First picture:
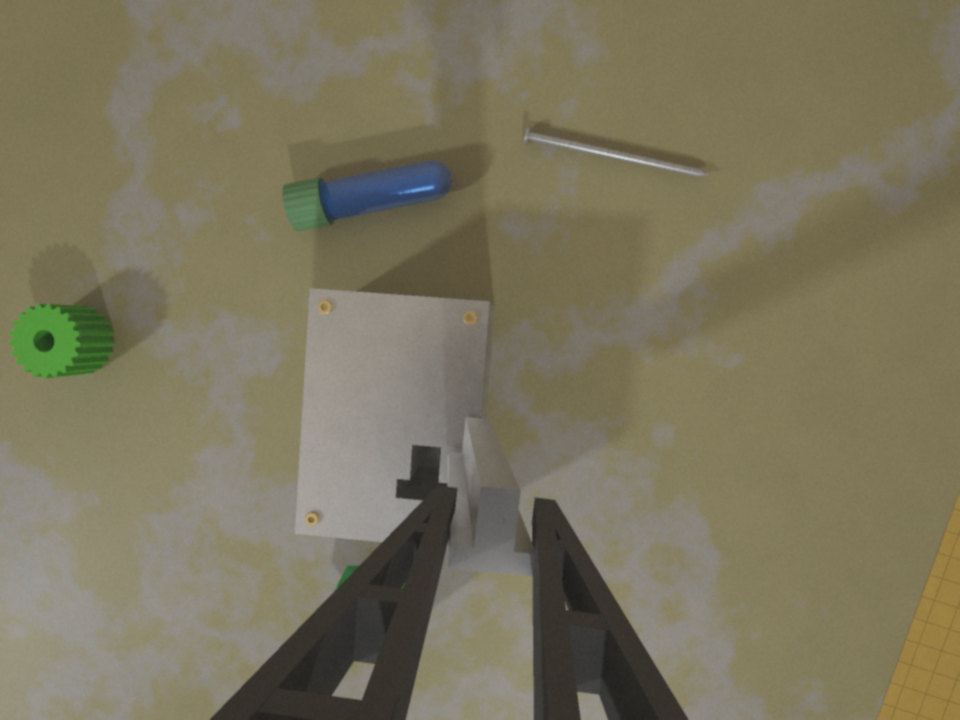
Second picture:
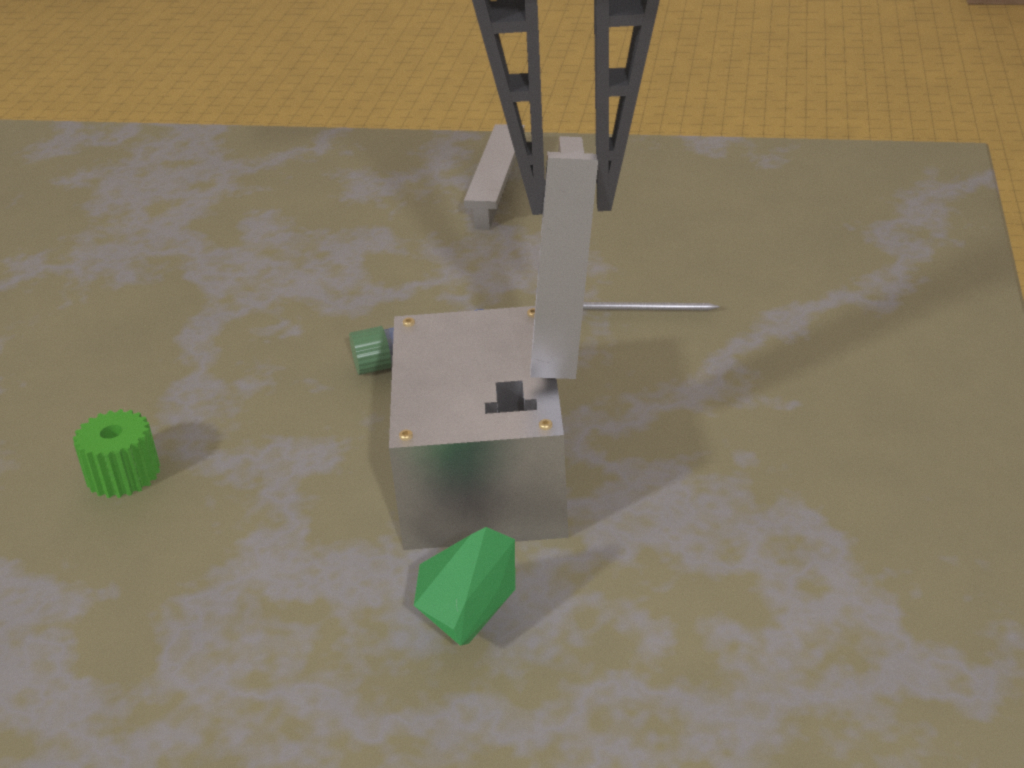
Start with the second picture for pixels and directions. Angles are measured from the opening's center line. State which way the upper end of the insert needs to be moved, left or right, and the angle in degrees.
Left, 7 degrees

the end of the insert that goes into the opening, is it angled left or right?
left

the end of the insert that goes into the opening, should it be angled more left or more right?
right

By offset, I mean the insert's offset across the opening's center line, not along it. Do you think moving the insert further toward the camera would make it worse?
No

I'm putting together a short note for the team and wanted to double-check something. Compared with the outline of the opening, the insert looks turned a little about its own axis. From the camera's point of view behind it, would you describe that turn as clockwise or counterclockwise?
Clockwise

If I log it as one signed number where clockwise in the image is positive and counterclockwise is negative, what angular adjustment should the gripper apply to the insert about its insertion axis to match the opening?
-2°

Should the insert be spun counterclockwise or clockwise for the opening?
Counterclockwise

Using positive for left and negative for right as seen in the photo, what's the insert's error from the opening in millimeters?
-15.0 mm

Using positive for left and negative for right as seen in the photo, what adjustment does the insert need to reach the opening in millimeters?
+15.0 mm

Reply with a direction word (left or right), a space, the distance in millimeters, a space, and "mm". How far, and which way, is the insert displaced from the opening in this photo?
right 15.0 mm
